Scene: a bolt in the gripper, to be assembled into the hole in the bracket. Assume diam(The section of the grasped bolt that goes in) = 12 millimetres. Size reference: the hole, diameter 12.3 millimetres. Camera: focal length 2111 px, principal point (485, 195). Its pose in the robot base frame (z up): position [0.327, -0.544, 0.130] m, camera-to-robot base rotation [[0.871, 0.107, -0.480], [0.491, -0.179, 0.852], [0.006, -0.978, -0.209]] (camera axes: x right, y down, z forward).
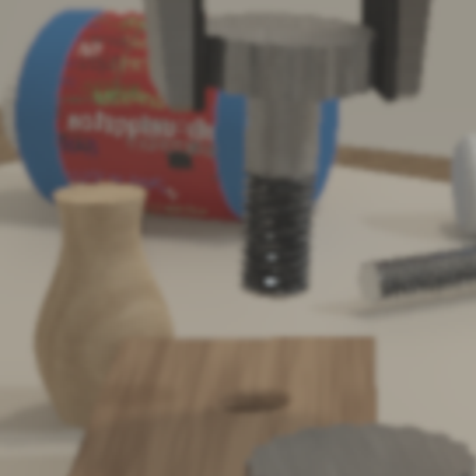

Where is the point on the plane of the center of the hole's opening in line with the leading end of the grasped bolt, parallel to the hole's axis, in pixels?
(276, 399)
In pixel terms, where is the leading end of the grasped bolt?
(274, 288)
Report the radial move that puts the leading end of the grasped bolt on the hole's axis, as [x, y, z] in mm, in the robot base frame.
[-3.4, -2.3, 0.0]
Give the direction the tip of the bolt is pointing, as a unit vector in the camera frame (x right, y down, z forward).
[-0.07, 0.96, 0.26]
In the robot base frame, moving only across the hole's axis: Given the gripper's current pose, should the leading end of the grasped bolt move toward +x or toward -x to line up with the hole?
-x
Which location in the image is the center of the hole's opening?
(251, 399)
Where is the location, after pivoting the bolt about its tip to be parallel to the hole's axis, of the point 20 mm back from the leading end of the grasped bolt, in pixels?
(272, 168)
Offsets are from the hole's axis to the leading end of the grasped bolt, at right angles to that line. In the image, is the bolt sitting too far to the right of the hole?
Yes
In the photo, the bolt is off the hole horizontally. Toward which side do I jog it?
The left side
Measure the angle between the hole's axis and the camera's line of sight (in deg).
72
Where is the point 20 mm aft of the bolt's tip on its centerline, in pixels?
(280, 169)
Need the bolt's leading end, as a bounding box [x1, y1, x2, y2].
[239, 277, 309, 299]
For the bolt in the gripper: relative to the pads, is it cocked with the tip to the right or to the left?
left
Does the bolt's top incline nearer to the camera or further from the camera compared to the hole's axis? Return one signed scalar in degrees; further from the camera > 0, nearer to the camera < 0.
-3
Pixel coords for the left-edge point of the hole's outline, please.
(213, 400)
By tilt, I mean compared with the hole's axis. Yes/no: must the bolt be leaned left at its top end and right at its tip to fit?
yes
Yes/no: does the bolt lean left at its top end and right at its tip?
no
